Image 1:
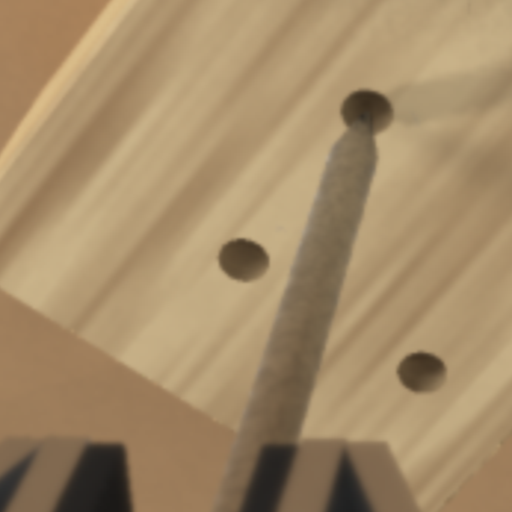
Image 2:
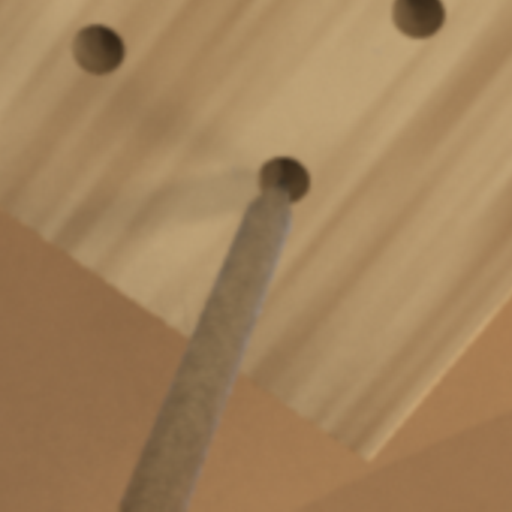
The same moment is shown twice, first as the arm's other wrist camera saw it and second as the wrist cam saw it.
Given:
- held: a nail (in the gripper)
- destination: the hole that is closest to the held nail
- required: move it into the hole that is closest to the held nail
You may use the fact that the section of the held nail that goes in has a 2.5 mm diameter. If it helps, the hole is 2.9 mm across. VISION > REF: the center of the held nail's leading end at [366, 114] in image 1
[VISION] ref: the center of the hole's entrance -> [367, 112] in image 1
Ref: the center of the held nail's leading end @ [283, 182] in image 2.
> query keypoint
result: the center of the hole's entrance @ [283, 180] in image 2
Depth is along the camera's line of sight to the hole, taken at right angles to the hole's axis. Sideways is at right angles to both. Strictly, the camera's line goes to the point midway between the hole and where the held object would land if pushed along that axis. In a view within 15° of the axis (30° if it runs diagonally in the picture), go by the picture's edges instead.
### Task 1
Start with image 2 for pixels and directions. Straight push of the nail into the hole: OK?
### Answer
Yes. It's lined up and straight, so slide it straight in.
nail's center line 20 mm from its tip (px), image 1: [283, 385]
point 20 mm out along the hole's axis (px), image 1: [279, 383]
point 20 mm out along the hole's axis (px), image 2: [197, 410]
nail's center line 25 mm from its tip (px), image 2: [159, 491]
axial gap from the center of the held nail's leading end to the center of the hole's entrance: 0 mm
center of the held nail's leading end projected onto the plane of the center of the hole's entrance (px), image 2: [283, 180]
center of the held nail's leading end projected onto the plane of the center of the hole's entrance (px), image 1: [367, 112]
